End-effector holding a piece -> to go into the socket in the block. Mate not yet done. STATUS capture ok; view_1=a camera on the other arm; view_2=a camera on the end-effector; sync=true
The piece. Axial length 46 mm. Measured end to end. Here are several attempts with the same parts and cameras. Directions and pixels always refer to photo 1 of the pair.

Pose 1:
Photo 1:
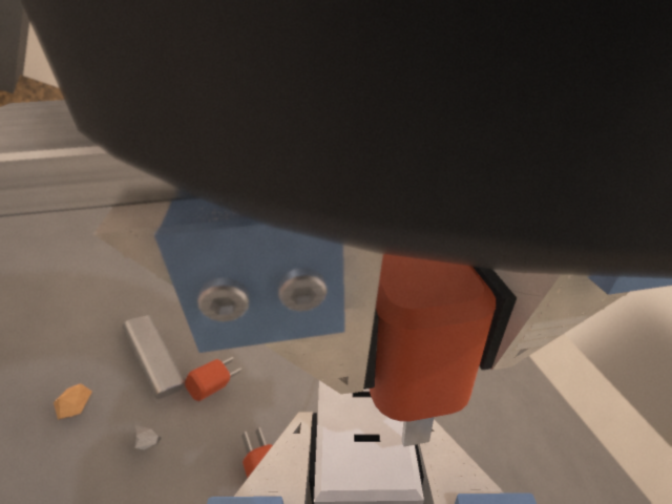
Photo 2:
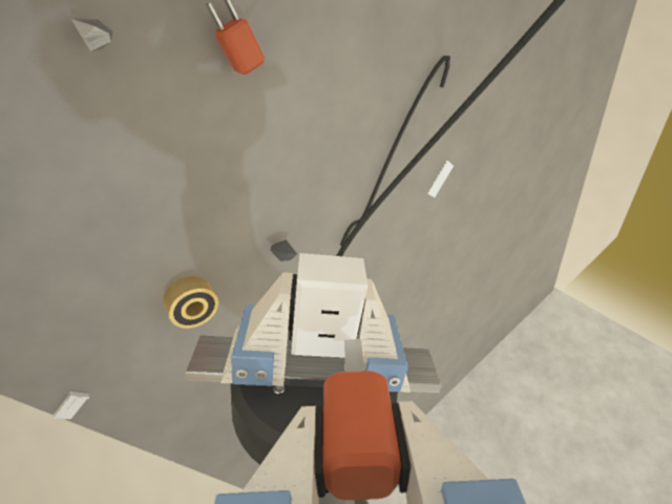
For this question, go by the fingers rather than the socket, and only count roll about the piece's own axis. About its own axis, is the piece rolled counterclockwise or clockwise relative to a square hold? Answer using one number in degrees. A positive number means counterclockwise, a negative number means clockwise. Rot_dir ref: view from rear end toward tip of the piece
0
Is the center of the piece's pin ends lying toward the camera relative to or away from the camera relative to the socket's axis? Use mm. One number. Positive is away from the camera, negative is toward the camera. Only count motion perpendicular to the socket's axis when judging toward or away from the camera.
-3.4
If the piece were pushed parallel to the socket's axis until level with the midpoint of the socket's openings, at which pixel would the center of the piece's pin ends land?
(404, 434)
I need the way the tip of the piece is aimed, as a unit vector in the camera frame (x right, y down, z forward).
[0.05, 0.83, 0.56]

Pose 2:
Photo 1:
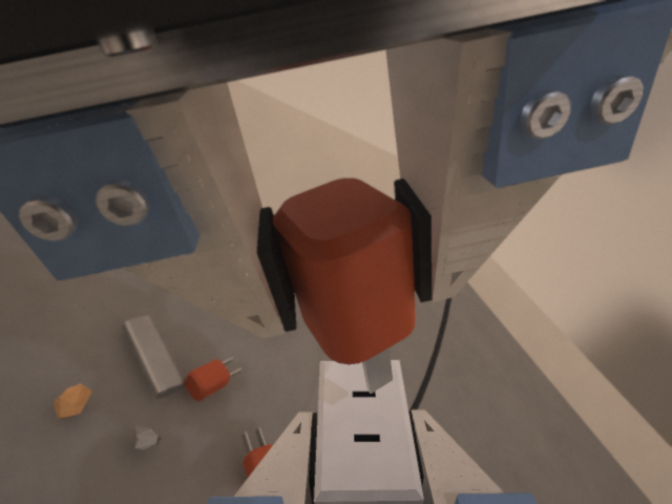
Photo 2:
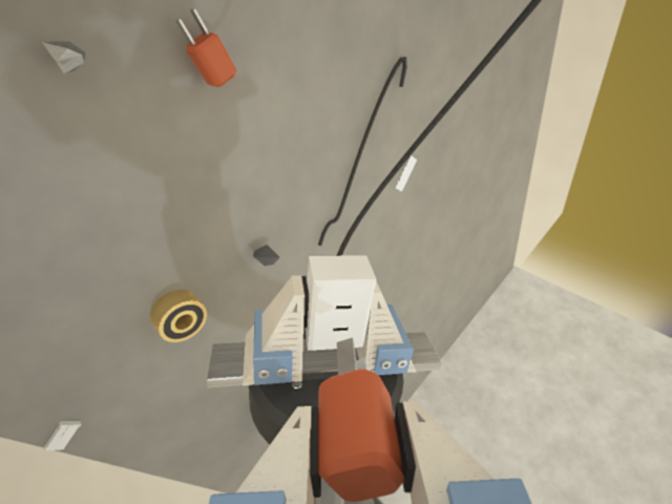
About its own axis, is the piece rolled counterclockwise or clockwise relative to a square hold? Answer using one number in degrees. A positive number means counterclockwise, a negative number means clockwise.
21
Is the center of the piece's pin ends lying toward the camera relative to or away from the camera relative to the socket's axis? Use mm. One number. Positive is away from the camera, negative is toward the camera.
1.6
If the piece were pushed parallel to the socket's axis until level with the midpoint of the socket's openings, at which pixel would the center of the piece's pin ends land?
(364, 409)
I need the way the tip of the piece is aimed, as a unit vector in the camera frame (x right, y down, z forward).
[0.16, 0.80, 0.58]

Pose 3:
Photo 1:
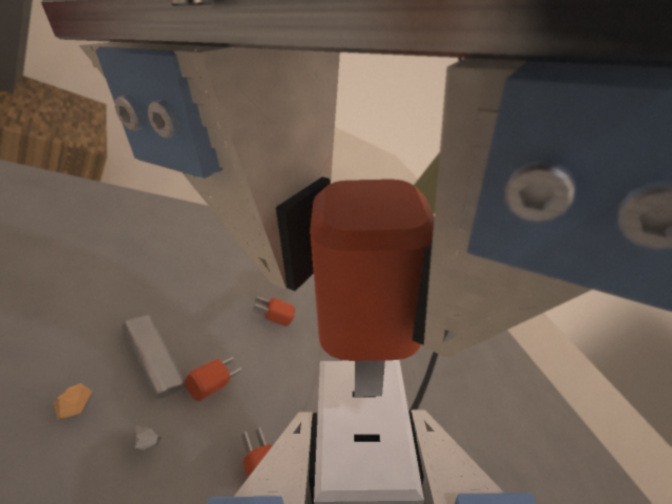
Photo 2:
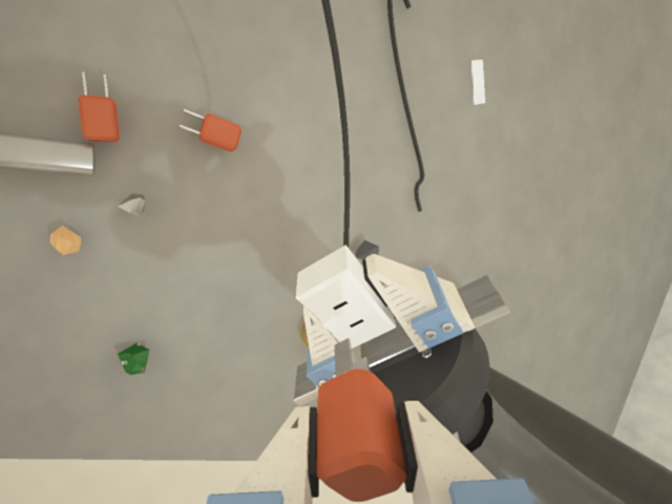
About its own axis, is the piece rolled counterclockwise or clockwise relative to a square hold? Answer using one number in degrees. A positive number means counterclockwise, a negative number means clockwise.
32
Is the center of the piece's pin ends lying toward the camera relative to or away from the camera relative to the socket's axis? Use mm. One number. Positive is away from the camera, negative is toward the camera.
0.0
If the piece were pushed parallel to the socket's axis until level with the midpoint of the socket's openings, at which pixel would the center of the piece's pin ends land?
(364, 415)
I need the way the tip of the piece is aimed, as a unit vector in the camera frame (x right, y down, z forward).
[0.03, 0.82, 0.58]

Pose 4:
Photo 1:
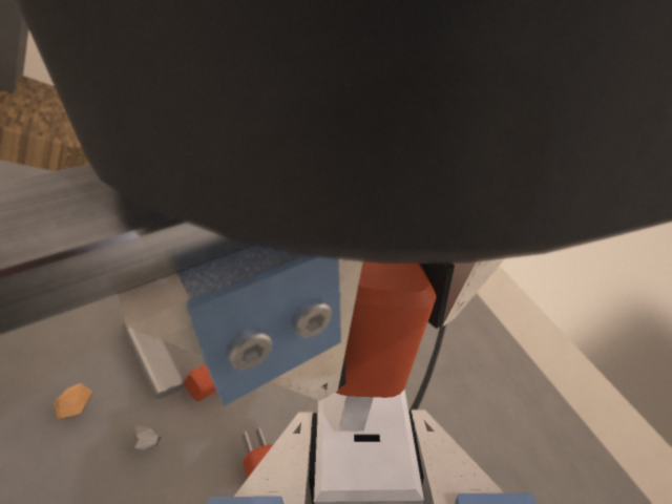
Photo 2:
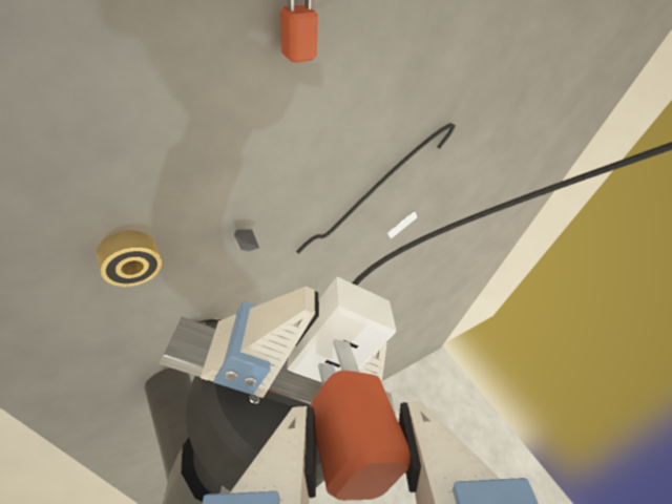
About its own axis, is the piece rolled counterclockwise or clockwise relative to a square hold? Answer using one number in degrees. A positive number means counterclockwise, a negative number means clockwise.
-30
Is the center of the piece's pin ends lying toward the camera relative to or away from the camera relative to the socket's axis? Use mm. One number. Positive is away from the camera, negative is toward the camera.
0.7
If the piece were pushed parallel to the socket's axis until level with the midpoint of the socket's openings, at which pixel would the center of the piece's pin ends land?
(348, 411)
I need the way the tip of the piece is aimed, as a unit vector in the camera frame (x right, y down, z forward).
[-0.14, 0.87, 0.47]

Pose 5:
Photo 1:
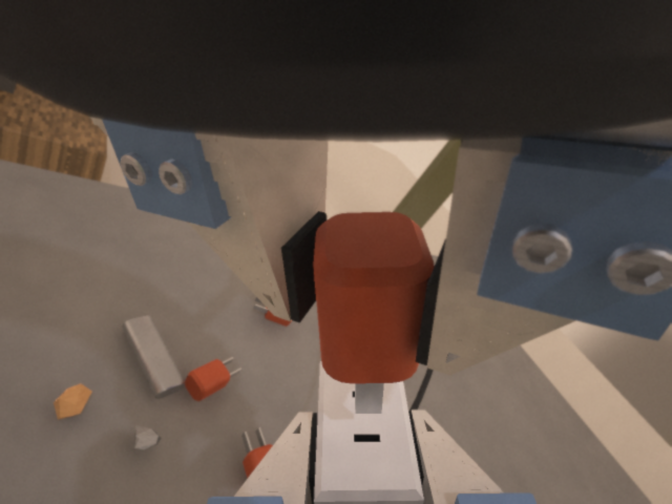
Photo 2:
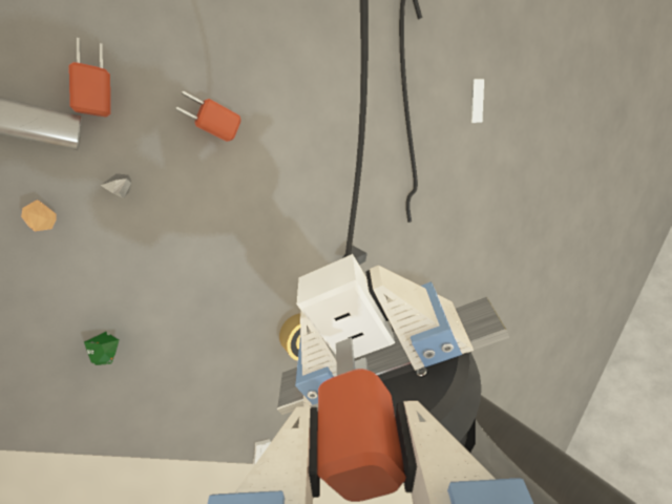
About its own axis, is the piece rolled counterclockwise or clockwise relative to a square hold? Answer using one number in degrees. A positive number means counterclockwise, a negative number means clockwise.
25
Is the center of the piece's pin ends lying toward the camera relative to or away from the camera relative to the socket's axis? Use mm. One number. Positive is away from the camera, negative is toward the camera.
0.0
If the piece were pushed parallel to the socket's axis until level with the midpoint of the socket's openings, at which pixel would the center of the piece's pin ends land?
(365, 414)
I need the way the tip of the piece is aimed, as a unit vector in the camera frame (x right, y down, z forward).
[0.03, 0.82, 0.58]
